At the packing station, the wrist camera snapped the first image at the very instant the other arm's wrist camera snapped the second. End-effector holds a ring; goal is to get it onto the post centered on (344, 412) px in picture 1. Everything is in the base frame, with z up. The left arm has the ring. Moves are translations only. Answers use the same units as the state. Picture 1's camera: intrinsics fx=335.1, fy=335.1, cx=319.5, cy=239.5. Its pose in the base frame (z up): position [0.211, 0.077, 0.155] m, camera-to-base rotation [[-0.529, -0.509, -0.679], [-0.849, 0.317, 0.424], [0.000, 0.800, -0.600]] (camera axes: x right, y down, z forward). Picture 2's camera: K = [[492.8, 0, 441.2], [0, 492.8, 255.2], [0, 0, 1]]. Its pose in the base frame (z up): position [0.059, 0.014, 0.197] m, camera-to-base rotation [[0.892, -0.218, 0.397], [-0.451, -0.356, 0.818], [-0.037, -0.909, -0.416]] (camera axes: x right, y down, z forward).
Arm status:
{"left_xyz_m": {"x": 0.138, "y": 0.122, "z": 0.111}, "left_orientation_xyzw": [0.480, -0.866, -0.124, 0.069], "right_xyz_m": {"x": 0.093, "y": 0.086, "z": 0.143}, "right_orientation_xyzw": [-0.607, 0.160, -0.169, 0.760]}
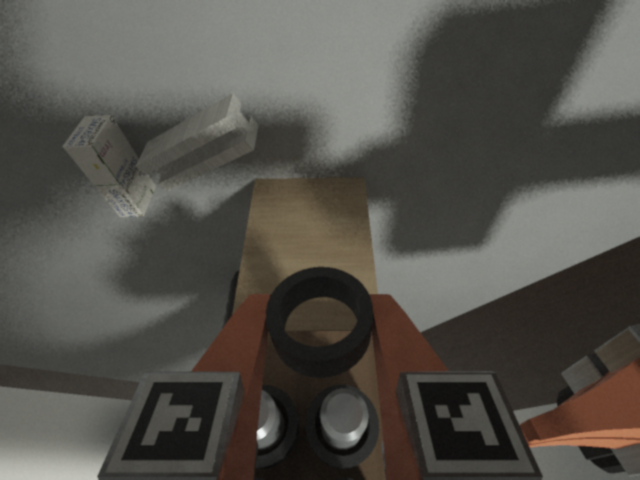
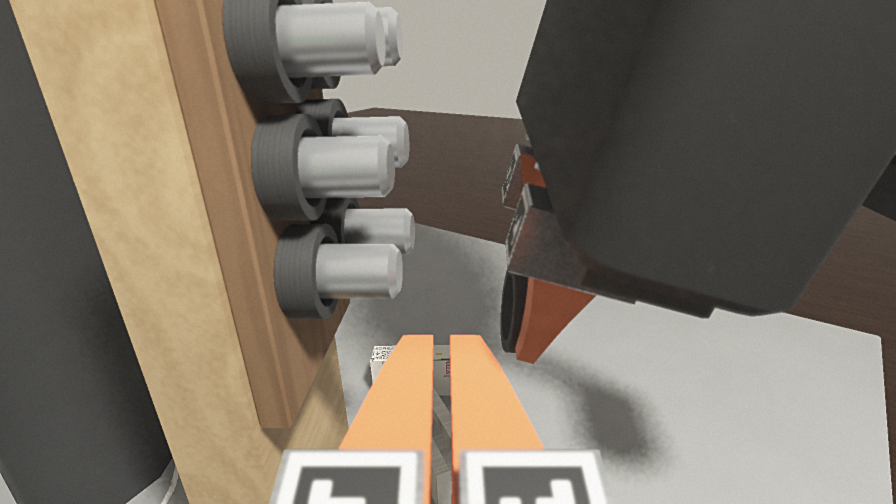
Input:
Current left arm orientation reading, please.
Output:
[0.480, -0.866, -0.124, 0.069]
